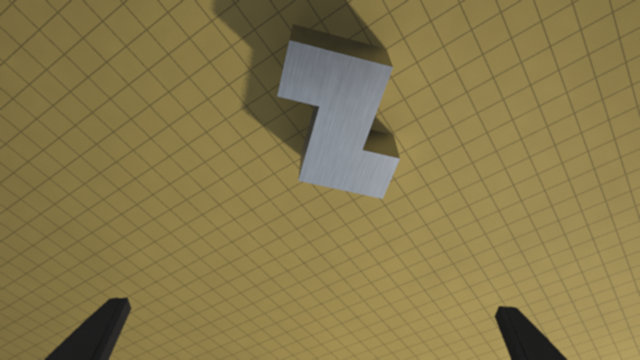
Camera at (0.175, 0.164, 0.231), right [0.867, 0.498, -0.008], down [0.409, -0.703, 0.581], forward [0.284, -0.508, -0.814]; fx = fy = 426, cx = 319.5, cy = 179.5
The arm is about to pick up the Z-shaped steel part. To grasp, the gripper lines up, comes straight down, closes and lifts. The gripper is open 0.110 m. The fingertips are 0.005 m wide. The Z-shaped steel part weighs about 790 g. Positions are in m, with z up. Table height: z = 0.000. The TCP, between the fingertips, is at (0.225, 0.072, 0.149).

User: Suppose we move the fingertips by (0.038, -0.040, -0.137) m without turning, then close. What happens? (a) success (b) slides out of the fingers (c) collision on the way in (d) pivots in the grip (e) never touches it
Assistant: b

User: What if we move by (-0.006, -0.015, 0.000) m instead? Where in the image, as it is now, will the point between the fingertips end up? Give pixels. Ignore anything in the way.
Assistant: (272, 326)

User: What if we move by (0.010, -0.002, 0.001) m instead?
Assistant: (338, 322)

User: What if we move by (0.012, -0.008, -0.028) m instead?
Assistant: (331, 265)
